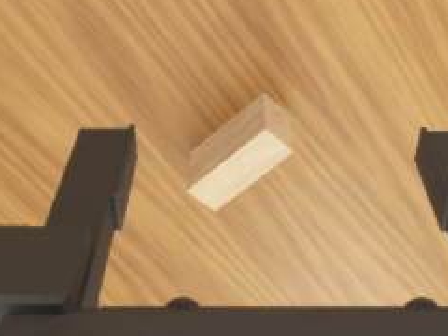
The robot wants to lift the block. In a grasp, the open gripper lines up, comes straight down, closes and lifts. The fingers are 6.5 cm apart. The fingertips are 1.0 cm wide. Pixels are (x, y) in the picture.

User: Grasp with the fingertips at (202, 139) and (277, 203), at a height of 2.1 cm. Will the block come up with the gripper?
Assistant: Yes
